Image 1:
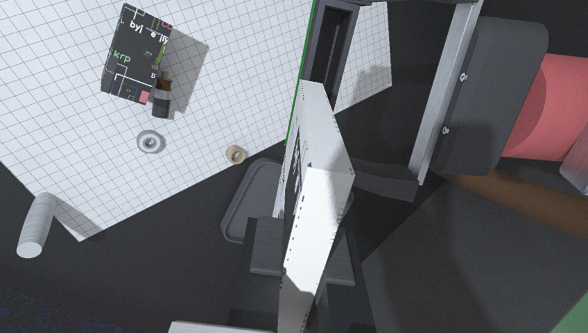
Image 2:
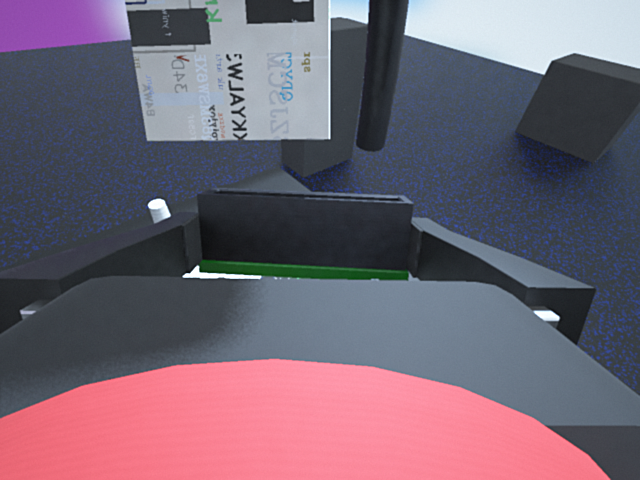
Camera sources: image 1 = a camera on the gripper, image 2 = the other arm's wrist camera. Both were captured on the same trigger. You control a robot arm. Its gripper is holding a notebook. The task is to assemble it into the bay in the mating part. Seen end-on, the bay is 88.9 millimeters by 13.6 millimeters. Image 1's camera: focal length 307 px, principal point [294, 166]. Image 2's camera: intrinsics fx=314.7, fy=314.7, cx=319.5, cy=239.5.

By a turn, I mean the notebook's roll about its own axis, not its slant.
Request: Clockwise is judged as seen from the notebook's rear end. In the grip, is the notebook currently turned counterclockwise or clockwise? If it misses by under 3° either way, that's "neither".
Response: neither
